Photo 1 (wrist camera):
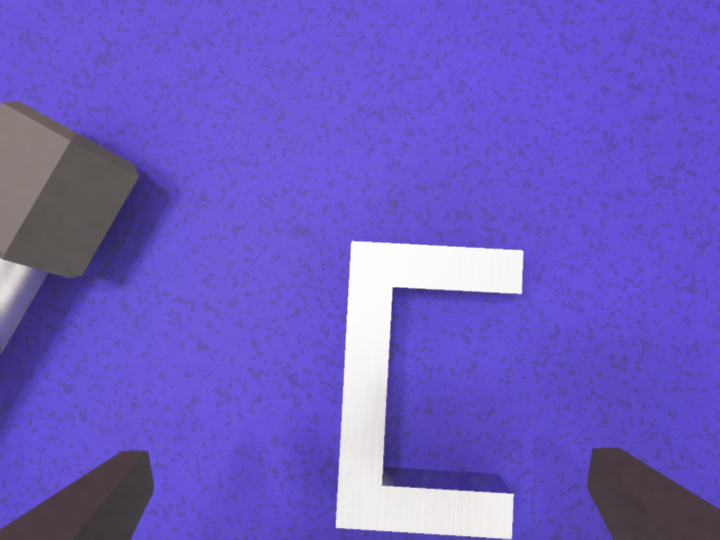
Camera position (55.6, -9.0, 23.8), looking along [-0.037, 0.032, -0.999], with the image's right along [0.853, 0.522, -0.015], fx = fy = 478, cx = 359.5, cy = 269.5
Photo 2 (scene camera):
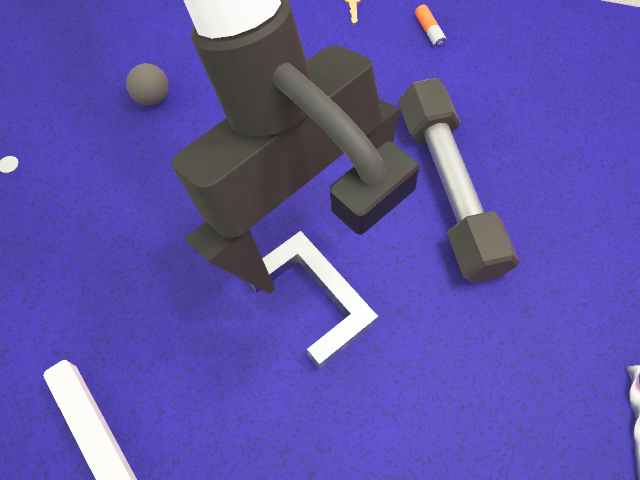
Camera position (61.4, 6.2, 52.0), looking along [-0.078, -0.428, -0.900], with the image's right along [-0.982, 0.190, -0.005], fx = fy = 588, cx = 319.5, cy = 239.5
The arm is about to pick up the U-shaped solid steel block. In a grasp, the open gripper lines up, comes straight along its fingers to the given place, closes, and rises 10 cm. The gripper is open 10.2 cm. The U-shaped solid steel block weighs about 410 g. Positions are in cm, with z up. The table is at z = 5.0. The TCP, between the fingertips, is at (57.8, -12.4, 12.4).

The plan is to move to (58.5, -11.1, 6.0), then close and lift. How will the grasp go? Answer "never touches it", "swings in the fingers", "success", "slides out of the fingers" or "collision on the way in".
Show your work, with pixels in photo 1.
Open fingertips: (263, 384) and (541, 382)
Their height above the table: 1.0 cm
Way in: clear.
The fingers overlap it by 1.1 cm from their tips.
Width at the pads: 1.4 cm
Once gripped, the pads press on it head-on.
Weight: about 410 g
Center of mass: (404, 381)
The pads can hold that.
Answer: success
